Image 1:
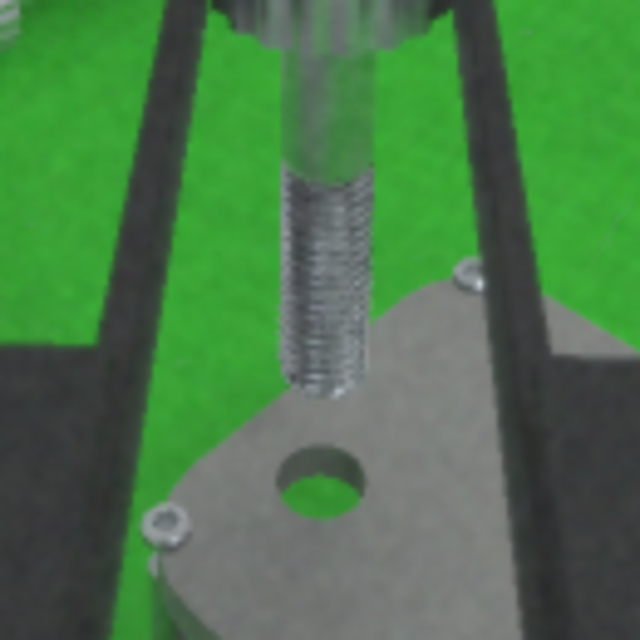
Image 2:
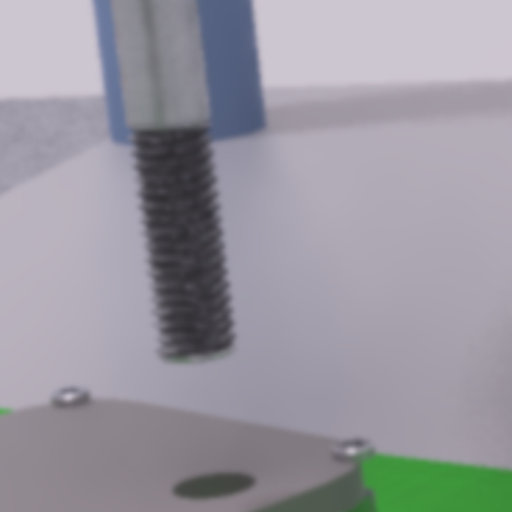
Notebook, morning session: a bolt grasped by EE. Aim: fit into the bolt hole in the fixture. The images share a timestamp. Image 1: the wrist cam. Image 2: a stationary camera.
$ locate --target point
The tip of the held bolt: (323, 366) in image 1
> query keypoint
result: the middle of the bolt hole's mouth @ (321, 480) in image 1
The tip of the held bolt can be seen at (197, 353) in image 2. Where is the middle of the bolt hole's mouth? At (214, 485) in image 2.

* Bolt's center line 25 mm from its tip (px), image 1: (326, 213)
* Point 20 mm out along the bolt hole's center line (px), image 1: (323, 368)
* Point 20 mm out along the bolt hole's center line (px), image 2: (197, 355)
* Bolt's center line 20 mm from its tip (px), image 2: (180, 218)
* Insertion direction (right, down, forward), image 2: [0.05, 0.95, 0.30]
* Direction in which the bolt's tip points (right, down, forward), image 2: [0.05, 0.95, 0.30]
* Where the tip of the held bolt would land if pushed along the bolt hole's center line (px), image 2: (214, 485)
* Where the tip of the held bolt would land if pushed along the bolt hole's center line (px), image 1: (321, 481)
